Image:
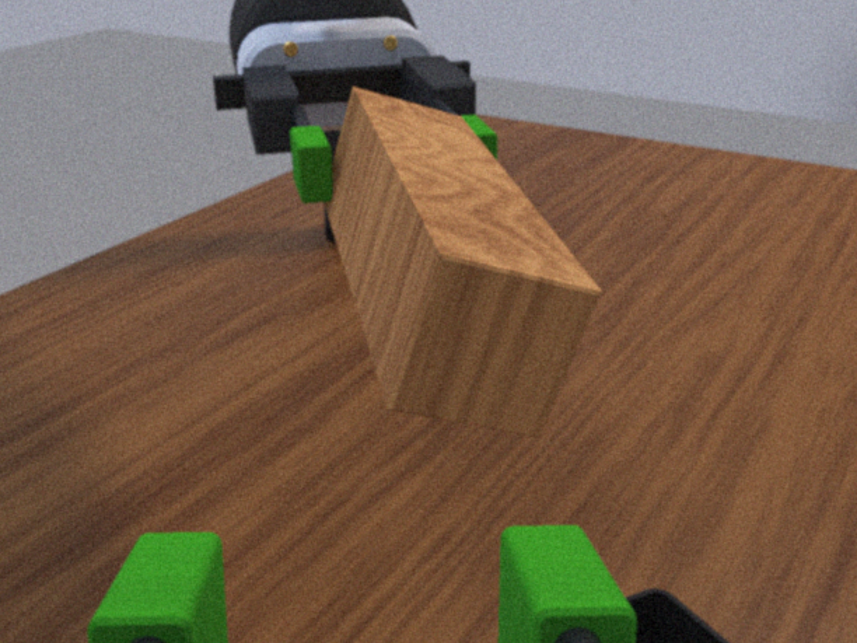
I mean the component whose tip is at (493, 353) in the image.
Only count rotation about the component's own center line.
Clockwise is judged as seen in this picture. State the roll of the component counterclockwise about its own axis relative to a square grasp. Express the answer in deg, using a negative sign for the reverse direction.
-18
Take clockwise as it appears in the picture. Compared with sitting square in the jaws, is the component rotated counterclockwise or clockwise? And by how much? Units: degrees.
Clockwise, 18°
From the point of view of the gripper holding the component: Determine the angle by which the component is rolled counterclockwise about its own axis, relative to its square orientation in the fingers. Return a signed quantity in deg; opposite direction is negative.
18
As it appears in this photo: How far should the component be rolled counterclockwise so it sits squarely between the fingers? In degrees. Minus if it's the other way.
18
